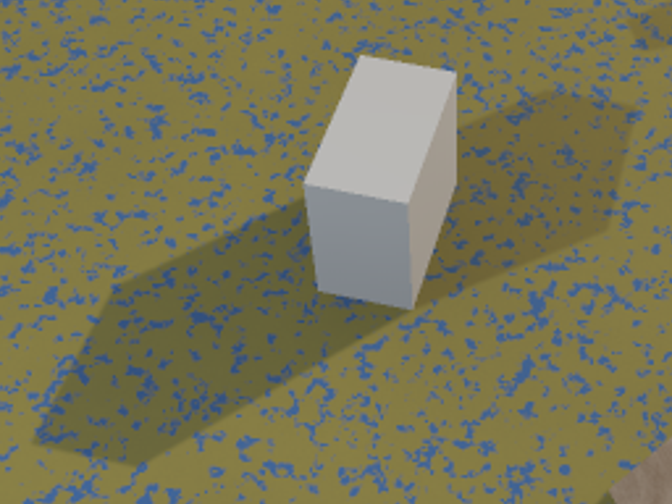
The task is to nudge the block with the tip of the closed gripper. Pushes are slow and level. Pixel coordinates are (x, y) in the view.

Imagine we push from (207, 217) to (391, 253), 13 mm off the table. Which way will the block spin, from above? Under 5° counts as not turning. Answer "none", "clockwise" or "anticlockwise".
anticlockwise

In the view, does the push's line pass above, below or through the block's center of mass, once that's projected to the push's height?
Below it

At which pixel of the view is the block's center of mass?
(386, 183)
